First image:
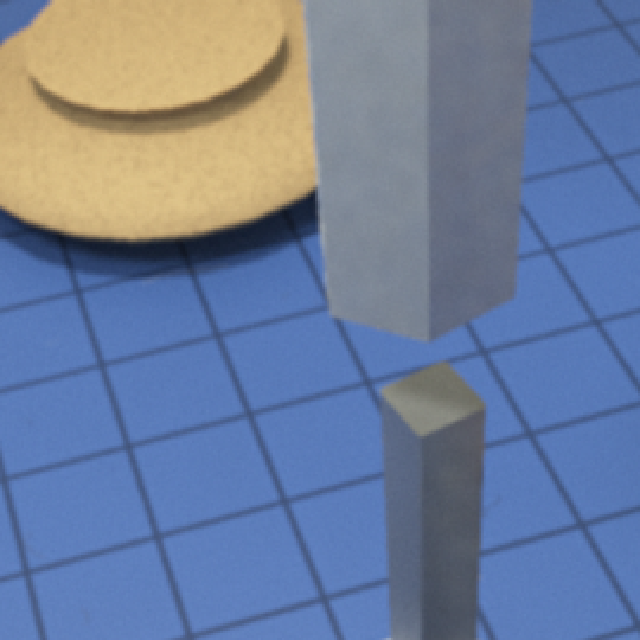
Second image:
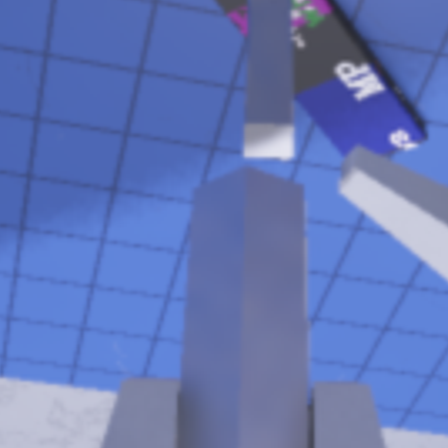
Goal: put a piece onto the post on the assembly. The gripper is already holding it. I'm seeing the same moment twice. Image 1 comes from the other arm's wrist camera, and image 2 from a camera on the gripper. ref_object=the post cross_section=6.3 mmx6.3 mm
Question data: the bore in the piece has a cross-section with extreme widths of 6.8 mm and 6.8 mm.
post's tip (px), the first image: (432, 397)
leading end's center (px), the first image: (416, 275)
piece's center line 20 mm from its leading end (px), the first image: (413, 21)
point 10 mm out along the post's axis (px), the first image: (432, 298)
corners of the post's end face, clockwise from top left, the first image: (377, 389), (445, 359), (488, 406), (419, 437)
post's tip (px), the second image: (268, 141)
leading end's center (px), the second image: (250, 205)
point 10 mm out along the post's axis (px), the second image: (267, 200)
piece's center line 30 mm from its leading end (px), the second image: (245, 424)
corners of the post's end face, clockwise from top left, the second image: (244, 123), (293, 124), (291, 158), (243, 157)
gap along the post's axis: 0.0108 m
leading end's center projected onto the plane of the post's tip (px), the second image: (252, 141)
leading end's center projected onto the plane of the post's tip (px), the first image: (418, 382)
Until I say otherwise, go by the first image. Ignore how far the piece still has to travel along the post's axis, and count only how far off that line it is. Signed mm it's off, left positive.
1.1 mm
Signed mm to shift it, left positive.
-1.1 mm
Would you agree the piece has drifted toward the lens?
No
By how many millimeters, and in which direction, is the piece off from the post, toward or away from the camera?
1.8 mm away from the camera
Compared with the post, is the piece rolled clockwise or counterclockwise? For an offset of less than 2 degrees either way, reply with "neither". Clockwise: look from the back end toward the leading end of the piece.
counterclockwise
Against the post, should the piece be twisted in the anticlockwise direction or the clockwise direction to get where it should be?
clockwise
